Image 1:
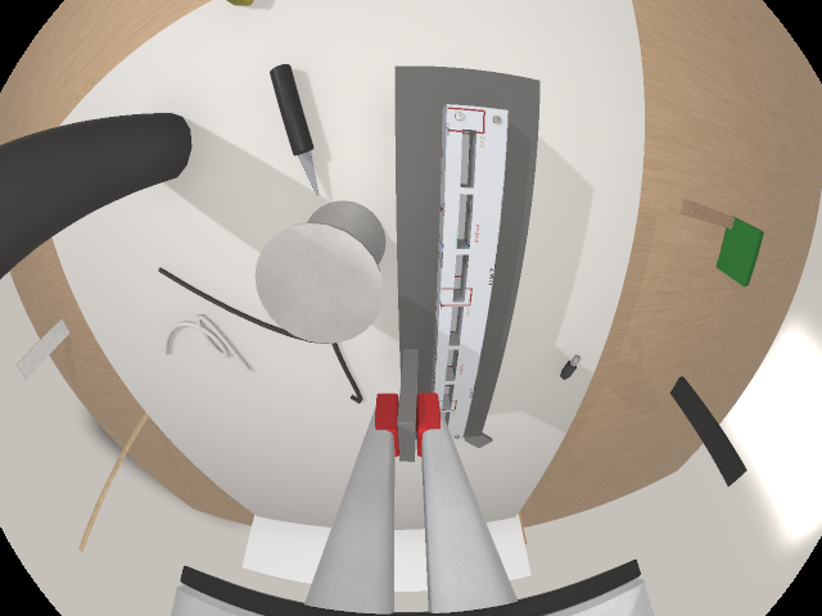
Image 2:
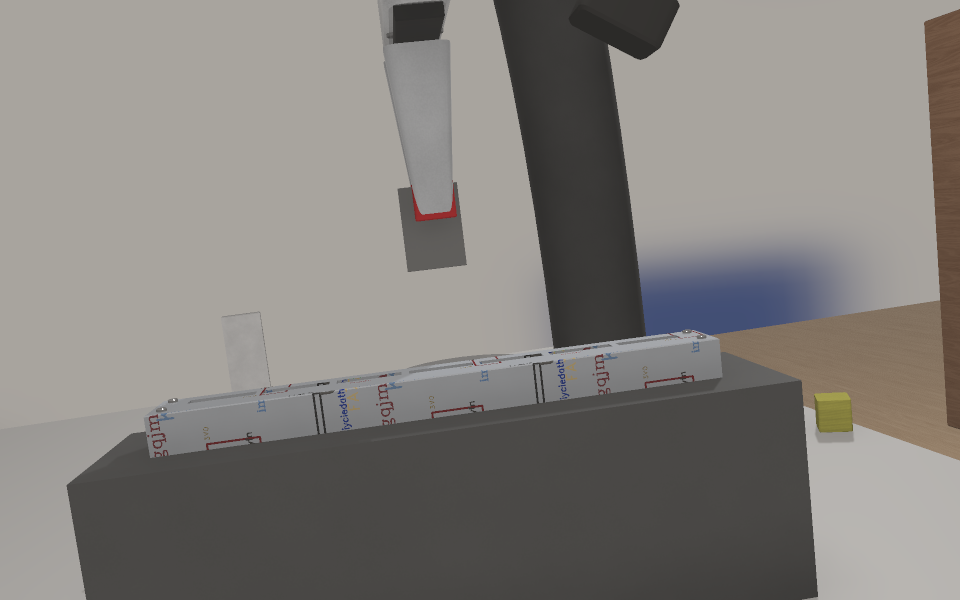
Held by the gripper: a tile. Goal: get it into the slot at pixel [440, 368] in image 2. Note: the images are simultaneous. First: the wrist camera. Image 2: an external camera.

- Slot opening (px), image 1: [456, 327]
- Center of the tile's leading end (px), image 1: [411, 372]
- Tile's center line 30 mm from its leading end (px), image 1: [407, 426]
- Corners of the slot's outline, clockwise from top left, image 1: [452, 306], [463, 306], [459, 345], [448, 346]
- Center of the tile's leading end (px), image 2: [437, 268]
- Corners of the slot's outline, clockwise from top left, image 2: [408, 370], [471, 362], [473, 365], [409, 373]
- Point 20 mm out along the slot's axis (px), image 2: [435, 322]
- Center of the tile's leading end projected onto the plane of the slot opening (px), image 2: [447, 356]
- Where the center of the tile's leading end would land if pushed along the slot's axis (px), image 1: [409, 320]
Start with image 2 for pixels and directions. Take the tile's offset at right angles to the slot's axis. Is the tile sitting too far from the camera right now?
Yes
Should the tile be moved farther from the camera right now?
No
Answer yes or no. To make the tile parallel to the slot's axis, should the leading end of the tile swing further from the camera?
Yes
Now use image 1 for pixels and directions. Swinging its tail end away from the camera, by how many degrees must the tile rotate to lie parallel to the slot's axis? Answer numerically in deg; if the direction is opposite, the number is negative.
1
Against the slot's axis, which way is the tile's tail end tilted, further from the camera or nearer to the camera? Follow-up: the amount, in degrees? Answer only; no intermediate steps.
Nearer, 1 degree
